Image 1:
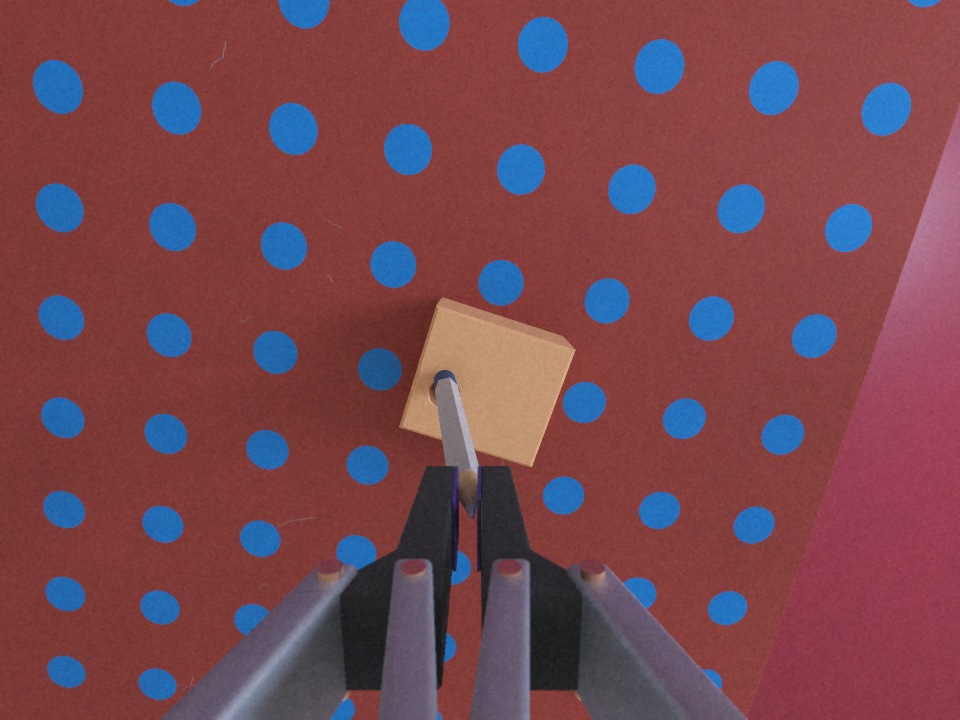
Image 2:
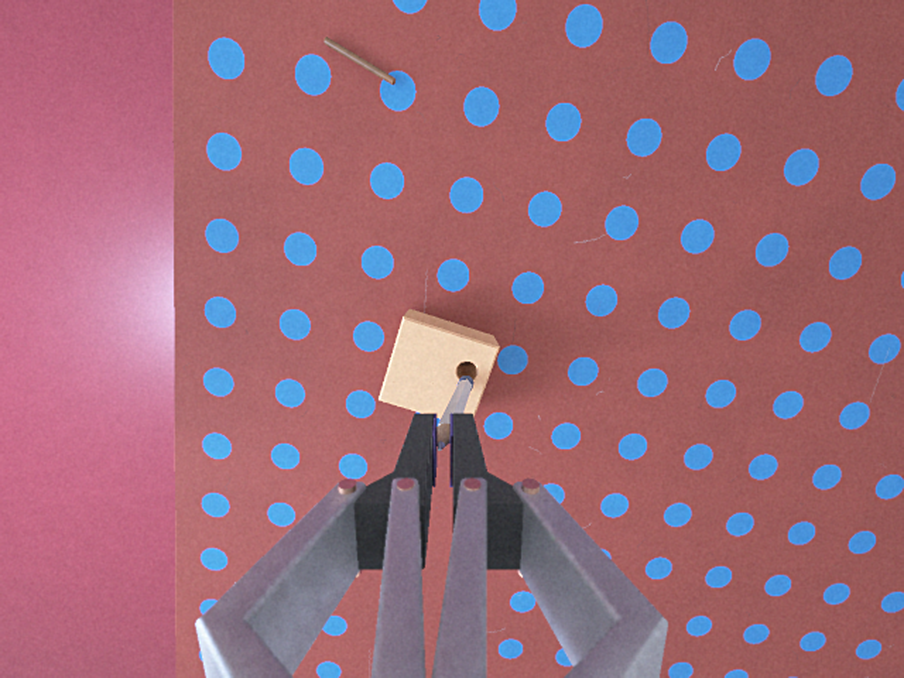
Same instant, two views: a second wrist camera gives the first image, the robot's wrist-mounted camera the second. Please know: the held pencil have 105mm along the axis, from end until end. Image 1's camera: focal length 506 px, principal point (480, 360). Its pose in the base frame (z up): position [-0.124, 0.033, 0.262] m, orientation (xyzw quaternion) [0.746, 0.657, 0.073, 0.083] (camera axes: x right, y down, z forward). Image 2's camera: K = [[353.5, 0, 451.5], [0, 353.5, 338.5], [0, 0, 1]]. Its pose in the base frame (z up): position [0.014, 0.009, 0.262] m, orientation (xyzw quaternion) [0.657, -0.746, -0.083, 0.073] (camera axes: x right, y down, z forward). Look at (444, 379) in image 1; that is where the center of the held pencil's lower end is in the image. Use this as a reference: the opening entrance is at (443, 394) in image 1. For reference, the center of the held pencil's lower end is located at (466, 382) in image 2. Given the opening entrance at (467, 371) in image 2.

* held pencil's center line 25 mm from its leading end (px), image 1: (448, 400)
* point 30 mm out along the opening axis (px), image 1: (438, 415)
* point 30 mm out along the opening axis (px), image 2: (469, 387)
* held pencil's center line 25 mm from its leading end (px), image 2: (462, 392)
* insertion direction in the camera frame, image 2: [0.00, -0.22, 0.98]
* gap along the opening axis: 0.0008 m
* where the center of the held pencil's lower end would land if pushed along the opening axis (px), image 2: (466, 382)
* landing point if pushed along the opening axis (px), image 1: (444, 379)
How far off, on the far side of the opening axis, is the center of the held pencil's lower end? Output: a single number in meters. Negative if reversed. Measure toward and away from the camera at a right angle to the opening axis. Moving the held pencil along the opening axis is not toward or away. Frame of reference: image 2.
+0.0072
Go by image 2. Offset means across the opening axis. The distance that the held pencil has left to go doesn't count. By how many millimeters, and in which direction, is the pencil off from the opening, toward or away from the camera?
7.2 mm away from the camera
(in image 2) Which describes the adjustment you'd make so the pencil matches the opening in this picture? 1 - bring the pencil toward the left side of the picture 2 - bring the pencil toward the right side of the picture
2
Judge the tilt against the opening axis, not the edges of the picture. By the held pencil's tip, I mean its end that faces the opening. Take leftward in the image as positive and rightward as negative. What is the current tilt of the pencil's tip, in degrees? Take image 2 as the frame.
-7.1°
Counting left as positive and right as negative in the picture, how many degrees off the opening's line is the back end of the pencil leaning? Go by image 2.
7.1°
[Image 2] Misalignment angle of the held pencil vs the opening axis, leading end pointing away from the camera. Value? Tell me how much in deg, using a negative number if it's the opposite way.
+6.6
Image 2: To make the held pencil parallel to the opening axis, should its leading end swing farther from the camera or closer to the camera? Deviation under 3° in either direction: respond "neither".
closer
